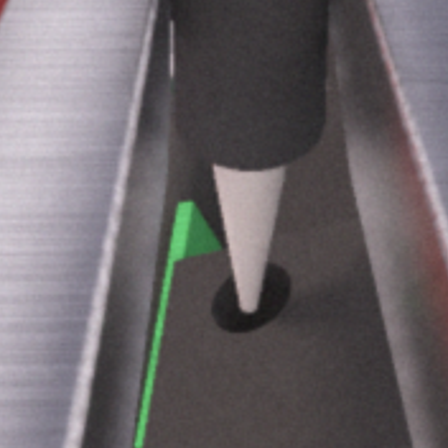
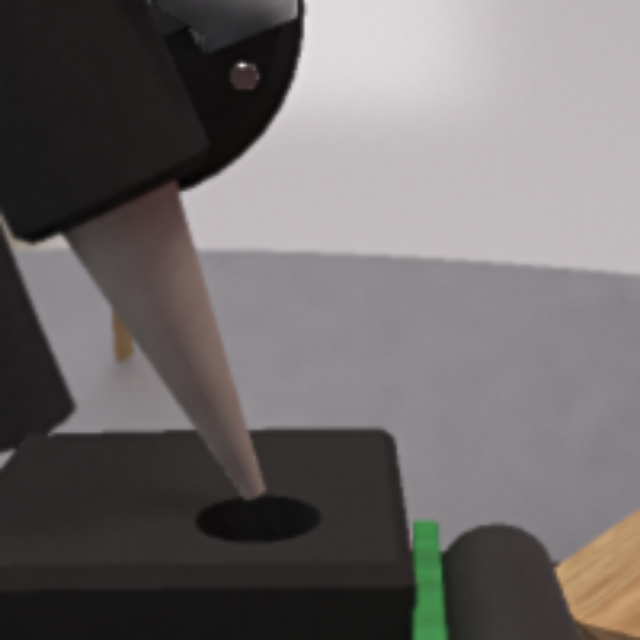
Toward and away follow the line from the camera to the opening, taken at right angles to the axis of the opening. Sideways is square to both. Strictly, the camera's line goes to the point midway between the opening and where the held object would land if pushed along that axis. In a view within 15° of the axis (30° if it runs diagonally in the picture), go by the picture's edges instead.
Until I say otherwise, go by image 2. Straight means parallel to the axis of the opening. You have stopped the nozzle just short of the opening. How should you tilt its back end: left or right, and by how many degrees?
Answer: Right, 22°
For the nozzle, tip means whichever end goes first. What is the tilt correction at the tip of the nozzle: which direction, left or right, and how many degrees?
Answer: Left, 22°
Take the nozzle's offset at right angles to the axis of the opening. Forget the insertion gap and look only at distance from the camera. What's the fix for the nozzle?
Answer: Move it toward the camera.
